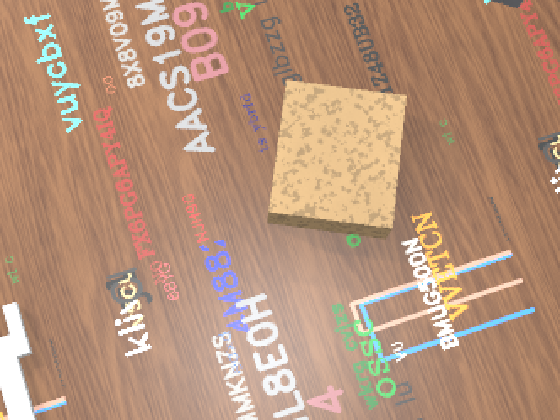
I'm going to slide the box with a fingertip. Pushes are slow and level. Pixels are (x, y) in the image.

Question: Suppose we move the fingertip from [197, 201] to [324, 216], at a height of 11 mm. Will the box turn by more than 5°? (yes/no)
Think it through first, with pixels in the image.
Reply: In the image, it goes mostly right.
The center of mass is at [336, 159].
The push's line passes below the center of mass.
Pushing right, below the center of mass, turns it counterclockwise.
Answer: yes
